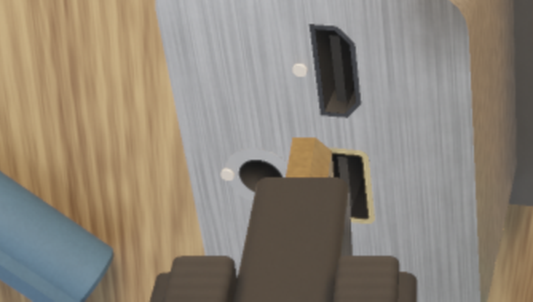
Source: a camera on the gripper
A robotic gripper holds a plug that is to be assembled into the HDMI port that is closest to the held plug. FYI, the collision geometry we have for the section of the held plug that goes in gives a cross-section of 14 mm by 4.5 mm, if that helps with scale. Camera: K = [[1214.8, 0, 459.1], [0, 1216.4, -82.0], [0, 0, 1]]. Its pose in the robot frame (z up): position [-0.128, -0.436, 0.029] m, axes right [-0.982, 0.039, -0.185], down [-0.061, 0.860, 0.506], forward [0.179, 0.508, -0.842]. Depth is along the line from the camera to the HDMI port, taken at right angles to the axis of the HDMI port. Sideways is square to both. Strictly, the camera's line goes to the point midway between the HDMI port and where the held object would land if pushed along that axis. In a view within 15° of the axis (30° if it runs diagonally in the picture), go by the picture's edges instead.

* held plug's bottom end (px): (315, 179)
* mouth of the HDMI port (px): (336, 72)
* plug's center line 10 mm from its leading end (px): (306, 241)
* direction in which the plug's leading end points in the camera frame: [0.00, -0.51, 0.86]
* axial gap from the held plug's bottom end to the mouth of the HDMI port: 21 mm
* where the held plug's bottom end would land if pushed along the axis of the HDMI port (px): (359, 73)
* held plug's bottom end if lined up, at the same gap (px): (290, 178)
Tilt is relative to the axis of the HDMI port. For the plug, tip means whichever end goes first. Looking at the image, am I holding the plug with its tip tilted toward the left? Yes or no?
Yes
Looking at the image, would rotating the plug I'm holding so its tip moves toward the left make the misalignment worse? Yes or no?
Yes
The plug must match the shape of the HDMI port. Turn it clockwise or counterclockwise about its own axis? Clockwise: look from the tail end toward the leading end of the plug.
counterclockwise
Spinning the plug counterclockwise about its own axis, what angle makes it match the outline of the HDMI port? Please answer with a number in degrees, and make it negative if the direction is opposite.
+2
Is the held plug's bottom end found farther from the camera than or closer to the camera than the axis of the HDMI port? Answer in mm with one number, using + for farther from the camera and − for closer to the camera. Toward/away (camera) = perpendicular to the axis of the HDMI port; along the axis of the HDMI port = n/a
-1
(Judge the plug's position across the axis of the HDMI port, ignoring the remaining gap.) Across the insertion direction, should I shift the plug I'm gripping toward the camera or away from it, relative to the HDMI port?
I should shift it away from the camera.
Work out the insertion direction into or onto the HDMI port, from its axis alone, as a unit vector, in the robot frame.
[0.00, 0.00, -1.00]
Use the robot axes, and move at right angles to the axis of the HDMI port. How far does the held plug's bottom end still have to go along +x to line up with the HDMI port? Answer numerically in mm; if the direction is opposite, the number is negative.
+3
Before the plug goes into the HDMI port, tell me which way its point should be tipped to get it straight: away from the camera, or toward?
Toward
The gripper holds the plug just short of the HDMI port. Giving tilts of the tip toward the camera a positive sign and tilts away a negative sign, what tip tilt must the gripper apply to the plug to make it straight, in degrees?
+4°
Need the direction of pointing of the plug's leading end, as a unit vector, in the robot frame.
[0.18, -0.01, -0.98]
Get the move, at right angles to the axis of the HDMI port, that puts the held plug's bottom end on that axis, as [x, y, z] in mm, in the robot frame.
[3.2, 0.1, 0.0]
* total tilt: 11°
